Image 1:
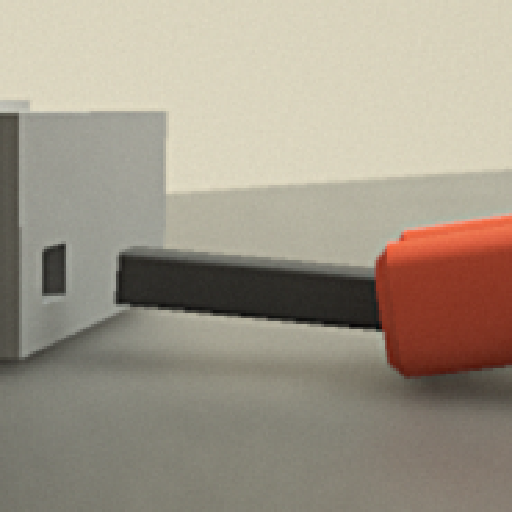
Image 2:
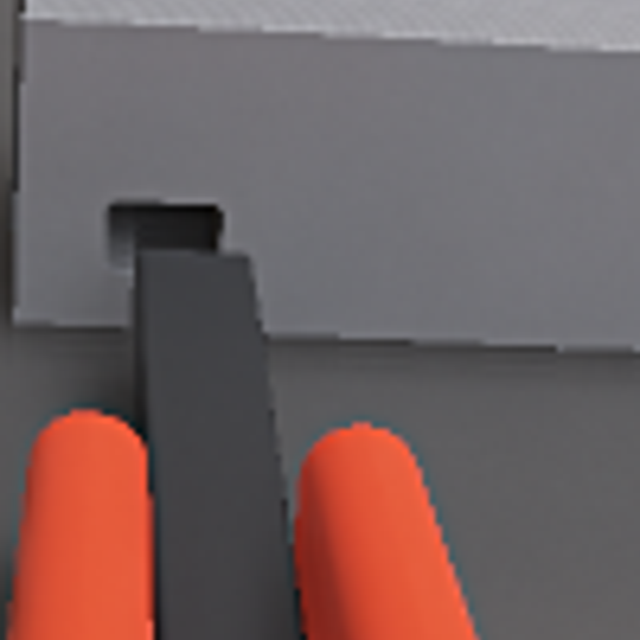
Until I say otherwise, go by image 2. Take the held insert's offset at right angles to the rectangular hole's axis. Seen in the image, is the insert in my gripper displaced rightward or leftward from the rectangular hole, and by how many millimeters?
Rightward, 2 mm
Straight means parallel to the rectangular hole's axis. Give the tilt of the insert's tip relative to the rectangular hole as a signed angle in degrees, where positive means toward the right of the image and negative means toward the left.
-2°
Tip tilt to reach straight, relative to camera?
4° away from the camera.
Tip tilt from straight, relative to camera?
4° toward the camera.
